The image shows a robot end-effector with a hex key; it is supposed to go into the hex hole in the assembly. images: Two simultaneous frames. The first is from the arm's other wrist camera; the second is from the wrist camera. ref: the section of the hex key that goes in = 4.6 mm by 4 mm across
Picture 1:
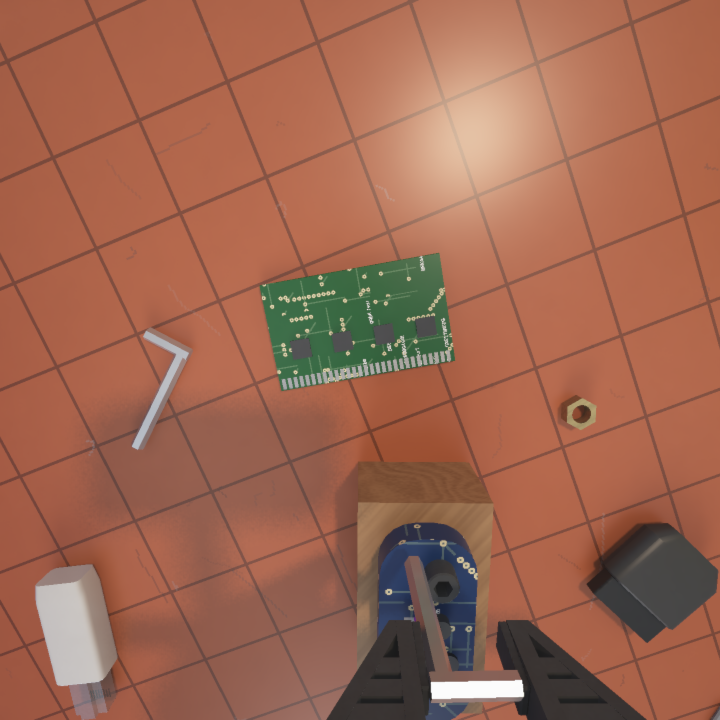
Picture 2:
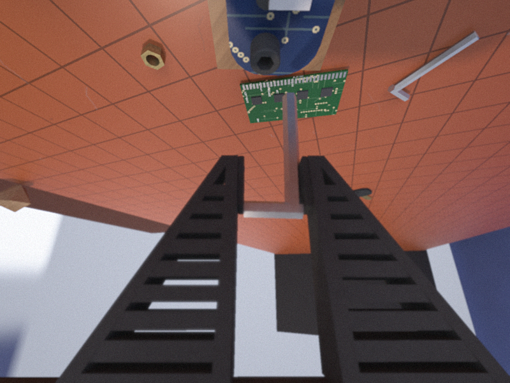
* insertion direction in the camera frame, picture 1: [0.00, -0.16, 0.99]
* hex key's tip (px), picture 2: (289, 96)
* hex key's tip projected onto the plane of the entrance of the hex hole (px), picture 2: (288, 89)
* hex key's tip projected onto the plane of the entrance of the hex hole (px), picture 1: (411, 555)
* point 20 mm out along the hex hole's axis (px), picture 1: (459, 647)
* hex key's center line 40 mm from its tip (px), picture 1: (445, 697)
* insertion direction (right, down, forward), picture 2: [0.00, -0.94, 0.34]
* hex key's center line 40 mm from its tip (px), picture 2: (293, 218)
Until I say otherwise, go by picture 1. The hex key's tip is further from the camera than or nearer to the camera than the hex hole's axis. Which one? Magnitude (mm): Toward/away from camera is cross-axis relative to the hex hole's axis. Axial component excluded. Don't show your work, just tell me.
nearer, 11.1 mm
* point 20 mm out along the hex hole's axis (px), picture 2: (266, 121)
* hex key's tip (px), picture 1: (413, 562)
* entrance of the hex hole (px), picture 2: (265, 63)
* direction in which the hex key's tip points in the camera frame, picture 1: [-0.03, -0.15, 0.99]
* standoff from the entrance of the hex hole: 3.0 mm
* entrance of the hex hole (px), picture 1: (443, 589)
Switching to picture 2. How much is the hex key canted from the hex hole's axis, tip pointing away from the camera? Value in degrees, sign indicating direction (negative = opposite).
-1
